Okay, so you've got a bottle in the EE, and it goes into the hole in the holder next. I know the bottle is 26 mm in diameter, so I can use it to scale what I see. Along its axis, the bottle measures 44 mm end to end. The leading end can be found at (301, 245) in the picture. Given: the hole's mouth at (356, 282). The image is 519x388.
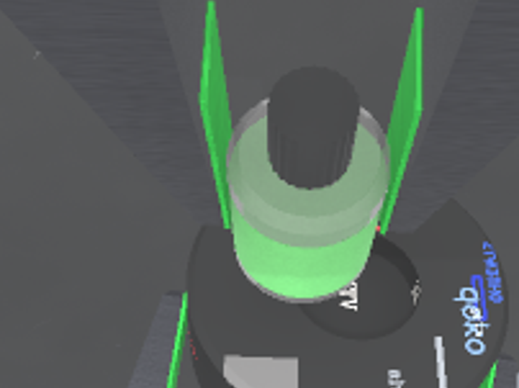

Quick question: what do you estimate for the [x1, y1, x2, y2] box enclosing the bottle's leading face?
[245, 194, 357, 297]
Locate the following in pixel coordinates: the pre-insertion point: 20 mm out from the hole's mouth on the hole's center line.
(372, 225)
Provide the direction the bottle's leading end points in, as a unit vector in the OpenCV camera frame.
[-0.01, 0.29, 0.96]
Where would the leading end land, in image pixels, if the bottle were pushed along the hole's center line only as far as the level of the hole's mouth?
(295, 284)
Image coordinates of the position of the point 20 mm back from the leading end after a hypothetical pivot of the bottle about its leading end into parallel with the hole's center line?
(312, 176)
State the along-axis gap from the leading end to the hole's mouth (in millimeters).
14.3
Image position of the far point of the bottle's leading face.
(313, 196)
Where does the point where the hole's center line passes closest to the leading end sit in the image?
(367, 243)
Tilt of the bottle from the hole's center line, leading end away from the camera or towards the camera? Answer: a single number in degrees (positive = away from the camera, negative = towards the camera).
10
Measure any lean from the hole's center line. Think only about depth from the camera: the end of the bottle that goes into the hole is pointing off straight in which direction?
Away from the camera
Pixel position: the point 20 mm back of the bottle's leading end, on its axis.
(306, 193)
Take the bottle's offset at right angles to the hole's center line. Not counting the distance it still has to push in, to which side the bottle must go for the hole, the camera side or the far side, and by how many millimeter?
To the far side, 3.7 mm.
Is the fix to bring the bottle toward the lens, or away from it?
Away from the lens, 3.7 mm.
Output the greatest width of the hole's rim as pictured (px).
130
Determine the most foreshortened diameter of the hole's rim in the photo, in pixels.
108
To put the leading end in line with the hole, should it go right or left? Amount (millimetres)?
12.4 mm right
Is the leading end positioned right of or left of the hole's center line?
Left
